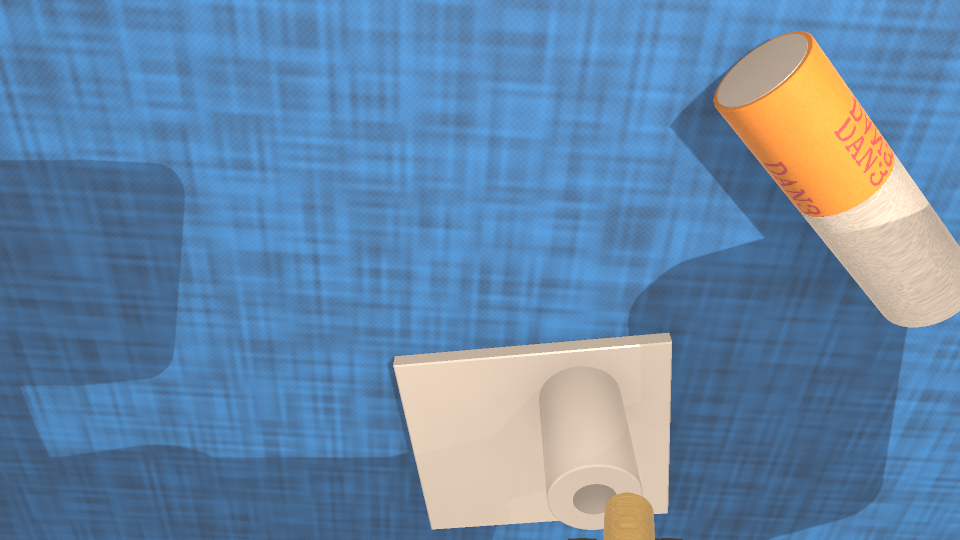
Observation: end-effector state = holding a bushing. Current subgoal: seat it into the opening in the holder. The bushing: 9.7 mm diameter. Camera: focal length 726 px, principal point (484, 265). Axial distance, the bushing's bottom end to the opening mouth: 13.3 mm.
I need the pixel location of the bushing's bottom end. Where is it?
(628, 512)
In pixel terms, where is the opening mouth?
(595, 499)
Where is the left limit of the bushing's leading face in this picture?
(604, 513)
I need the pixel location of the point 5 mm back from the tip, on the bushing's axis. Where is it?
(629, 529)
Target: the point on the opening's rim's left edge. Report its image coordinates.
(572, 502)
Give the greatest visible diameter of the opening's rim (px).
44 px
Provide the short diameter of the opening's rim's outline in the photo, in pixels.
30 px
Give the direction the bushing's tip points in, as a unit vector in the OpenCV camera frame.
[0.18, -0.36, 0.91]
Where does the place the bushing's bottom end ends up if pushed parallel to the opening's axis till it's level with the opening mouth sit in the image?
(619, 462)
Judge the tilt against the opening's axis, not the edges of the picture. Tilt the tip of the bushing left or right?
Left
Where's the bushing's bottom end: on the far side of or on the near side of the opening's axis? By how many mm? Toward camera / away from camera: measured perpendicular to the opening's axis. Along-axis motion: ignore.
near side, 10.7 mm
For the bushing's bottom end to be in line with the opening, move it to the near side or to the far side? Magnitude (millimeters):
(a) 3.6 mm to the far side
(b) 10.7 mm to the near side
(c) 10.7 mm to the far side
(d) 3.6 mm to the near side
c
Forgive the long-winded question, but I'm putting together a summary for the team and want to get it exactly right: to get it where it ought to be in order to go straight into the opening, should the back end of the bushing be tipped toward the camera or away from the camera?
Away
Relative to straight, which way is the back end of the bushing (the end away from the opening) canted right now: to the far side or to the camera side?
Camera side
